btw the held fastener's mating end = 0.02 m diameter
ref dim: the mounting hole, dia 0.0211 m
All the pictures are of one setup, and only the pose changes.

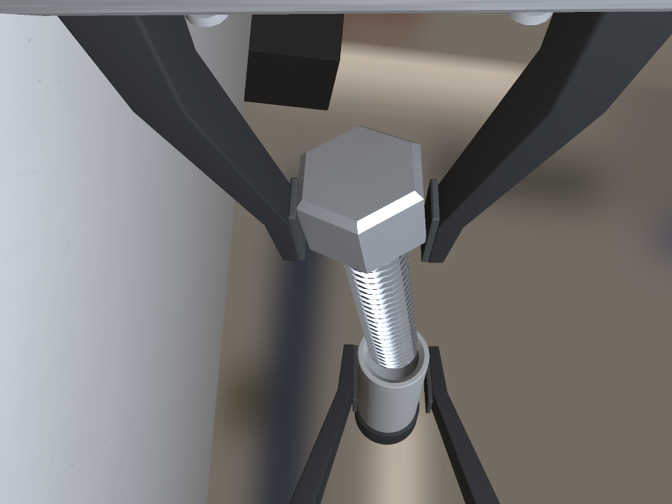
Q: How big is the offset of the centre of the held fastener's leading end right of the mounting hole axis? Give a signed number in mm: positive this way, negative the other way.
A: 0

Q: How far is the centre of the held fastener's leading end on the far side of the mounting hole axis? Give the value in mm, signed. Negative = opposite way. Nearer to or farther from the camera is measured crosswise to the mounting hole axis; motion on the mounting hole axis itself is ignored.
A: 0
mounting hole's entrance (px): (393, 353)
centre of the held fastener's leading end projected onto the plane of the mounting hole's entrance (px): (392, 353)
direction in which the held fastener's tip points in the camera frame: [0.17, 0.55, 0.82]

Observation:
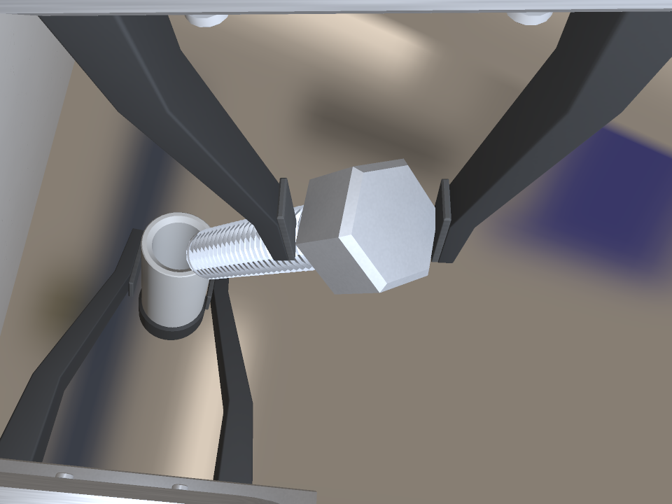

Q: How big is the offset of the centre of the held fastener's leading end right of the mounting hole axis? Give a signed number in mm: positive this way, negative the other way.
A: 12

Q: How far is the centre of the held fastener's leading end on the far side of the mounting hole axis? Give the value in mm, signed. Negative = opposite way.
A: -5

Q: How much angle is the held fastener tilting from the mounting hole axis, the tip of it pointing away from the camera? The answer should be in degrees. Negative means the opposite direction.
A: 17
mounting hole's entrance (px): (179, 243)
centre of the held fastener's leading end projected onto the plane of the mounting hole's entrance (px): (207, 259)
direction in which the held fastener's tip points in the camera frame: [-0.63, 0.08, 0.78]

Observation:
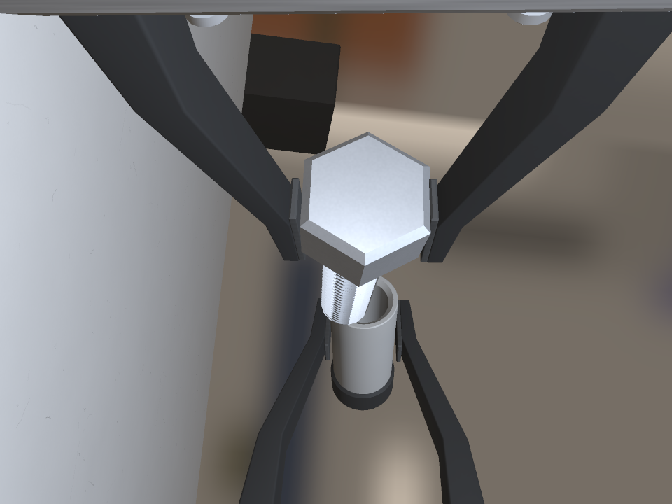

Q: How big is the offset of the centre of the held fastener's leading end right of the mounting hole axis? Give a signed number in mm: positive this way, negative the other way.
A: -8

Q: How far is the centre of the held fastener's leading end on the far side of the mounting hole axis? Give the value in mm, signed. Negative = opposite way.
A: -4

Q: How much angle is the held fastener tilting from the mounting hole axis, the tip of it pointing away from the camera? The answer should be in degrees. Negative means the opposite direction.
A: 20
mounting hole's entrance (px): (363, 298)
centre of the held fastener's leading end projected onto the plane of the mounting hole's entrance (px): (345, 306)
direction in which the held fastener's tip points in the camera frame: [-0.04, 0.34, 0.94]

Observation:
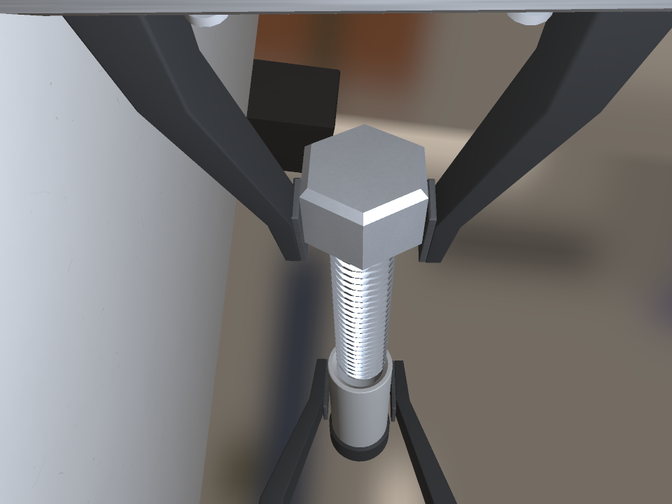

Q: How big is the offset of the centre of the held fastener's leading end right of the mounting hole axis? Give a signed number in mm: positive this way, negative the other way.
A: 1

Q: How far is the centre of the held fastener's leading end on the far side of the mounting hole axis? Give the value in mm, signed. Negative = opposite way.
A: -14

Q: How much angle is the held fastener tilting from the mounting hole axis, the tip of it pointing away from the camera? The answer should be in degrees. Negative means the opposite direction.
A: 3
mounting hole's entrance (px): (359, 363)
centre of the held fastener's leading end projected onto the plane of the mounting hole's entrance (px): (360, 391)
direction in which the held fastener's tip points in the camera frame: [0.03, 0.61, 0.79]

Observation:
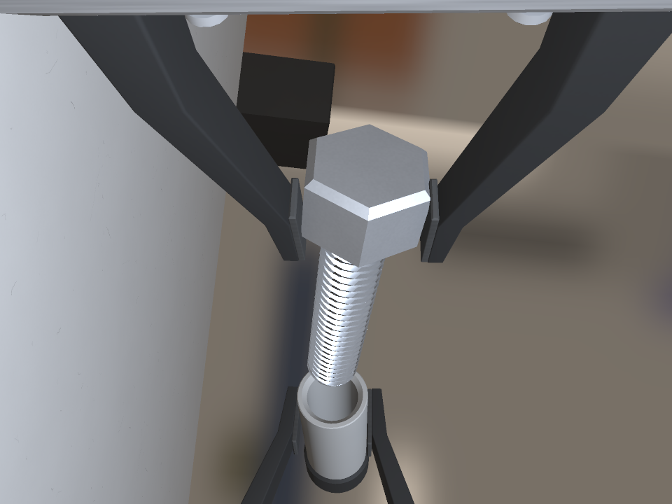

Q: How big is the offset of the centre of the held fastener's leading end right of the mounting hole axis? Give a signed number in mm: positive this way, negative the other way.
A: 1

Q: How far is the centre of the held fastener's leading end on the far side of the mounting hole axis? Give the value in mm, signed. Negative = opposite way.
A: 4

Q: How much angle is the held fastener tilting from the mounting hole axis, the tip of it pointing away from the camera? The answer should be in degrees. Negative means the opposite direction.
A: 1
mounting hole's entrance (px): (332, 394)
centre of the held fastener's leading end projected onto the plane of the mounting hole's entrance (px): (333, 384)
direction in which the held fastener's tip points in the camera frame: [-0.09, 0.64, 0.77]

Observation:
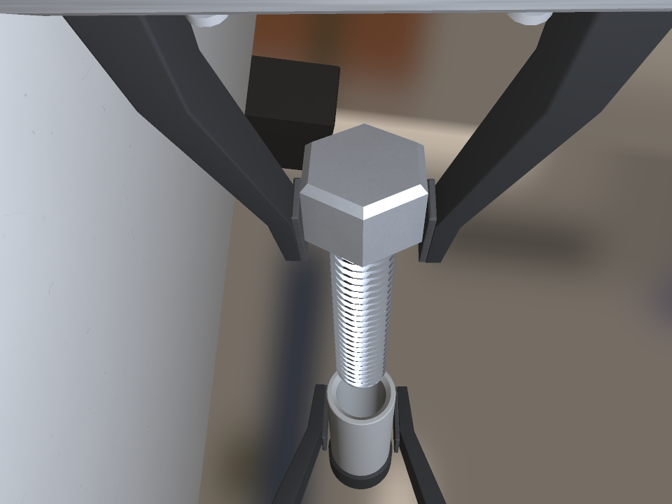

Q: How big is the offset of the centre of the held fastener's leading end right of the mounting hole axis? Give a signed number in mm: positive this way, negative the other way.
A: 0

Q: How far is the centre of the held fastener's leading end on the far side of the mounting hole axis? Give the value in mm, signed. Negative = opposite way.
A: 0

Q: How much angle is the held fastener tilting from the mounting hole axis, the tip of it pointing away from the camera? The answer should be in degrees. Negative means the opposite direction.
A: 0
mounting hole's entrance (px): (361, 391)
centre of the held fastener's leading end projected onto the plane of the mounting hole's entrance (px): (361, 391)
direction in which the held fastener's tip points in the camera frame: [0.03, 0.64, 0.76]

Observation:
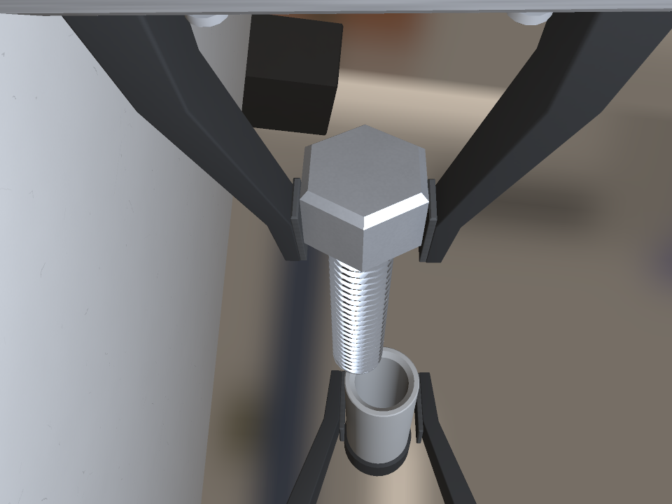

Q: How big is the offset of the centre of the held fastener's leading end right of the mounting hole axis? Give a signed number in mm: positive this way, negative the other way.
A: -10

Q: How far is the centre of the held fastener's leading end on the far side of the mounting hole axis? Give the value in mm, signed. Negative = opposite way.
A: 10

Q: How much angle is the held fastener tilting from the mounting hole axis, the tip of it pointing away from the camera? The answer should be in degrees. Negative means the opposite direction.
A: 1
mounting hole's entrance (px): (381, 379)
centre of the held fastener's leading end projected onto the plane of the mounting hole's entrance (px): (357, 354)
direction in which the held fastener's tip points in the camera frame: [0.01, 0.58, 0.81]

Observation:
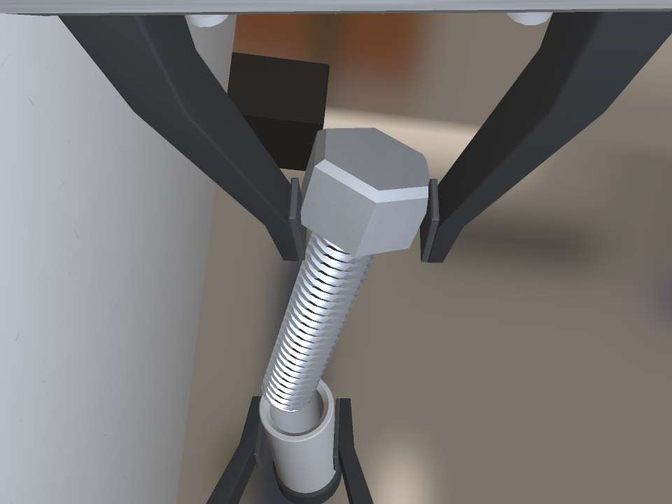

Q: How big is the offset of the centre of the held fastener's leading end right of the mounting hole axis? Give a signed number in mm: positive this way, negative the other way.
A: -2

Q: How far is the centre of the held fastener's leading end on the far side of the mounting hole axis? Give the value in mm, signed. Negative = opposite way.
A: 1

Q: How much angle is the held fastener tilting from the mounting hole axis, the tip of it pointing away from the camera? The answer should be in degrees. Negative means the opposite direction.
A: -5
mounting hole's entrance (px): (296, 404)
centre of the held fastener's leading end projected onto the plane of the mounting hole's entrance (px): (290, 404)
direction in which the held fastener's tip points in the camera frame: [-0.27, 0.73, 0.62]
